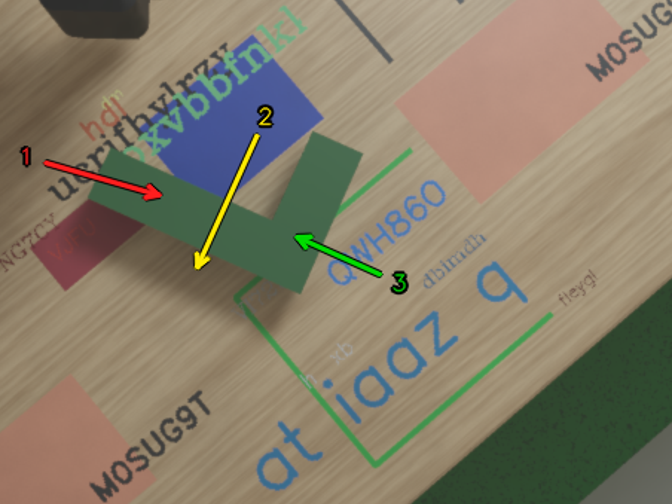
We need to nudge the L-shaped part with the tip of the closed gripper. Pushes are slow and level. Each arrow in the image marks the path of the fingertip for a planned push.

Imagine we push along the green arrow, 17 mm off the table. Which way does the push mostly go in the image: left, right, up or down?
left

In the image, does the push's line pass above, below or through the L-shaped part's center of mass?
Through it

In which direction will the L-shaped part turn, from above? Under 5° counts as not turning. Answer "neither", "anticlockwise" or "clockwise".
neither
